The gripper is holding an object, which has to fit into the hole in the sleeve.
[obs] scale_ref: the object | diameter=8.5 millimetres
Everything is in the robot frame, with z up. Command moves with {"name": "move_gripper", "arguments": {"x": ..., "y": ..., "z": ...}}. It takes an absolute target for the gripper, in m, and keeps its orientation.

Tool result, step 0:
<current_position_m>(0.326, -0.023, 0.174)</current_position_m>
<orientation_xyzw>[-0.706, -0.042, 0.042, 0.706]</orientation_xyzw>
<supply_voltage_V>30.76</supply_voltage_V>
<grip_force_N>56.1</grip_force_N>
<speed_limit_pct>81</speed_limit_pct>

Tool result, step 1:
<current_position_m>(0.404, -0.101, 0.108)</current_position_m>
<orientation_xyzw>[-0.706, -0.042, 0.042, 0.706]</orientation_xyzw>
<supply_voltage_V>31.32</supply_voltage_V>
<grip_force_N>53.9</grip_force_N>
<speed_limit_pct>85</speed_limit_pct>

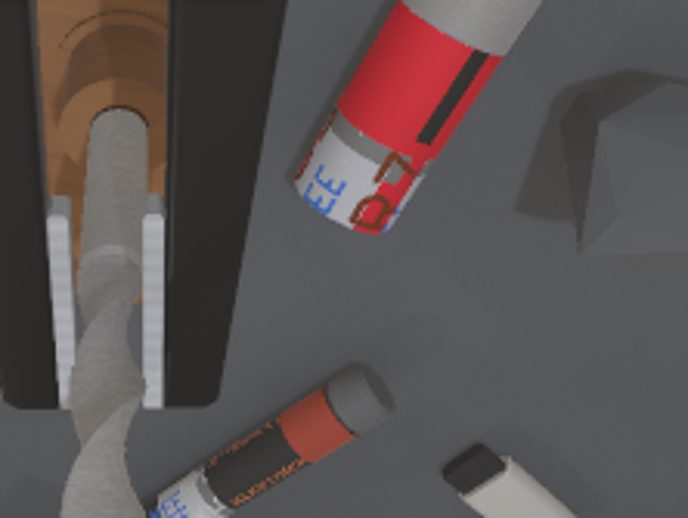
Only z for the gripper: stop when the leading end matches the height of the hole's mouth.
{"name": "move_gripper", "arguments": {"x": 0.404, "y": -0.101, "z": 0.108}}

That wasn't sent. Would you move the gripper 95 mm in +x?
{"name": "move_gripper", "arguments": {"x": 0.499, "y": -0.101, "z": 0.108}}

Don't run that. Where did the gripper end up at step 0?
(0.326, -0.023, 0.174)
